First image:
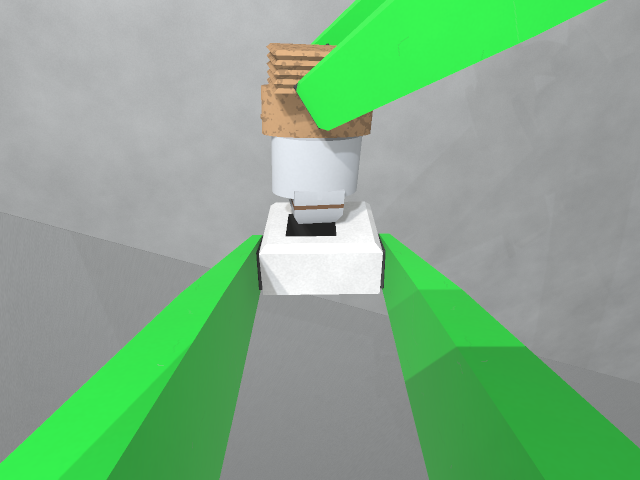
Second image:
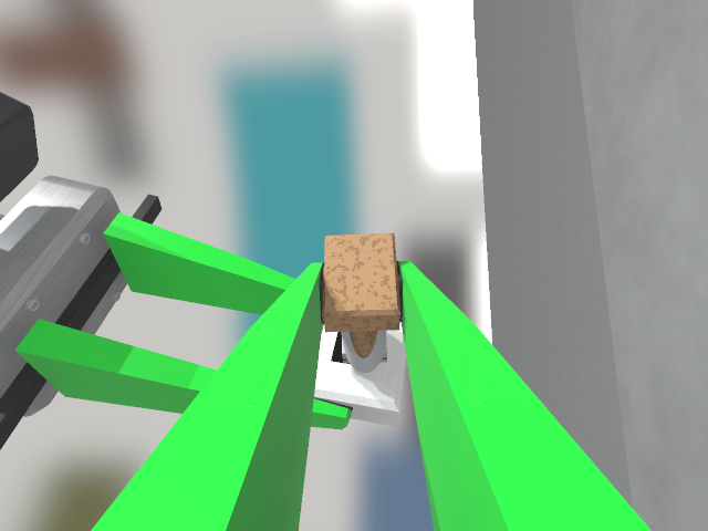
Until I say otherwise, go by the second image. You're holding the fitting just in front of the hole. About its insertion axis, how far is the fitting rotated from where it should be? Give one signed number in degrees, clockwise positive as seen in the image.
-11°
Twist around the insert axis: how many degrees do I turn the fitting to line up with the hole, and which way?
11°, clockwise
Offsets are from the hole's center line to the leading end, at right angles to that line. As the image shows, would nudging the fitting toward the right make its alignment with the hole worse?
Yes
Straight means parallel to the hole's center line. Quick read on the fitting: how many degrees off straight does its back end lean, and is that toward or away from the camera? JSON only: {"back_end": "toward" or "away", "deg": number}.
{"back_end": "toward", "deg": 3}
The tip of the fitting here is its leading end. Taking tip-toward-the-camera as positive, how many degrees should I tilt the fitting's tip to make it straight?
3 degrees
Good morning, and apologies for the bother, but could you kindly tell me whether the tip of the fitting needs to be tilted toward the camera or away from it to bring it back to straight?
Toward
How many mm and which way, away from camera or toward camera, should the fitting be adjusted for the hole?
2 mm away from the camera.
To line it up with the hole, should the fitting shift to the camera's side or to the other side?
the other side
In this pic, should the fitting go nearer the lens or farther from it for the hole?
Farther
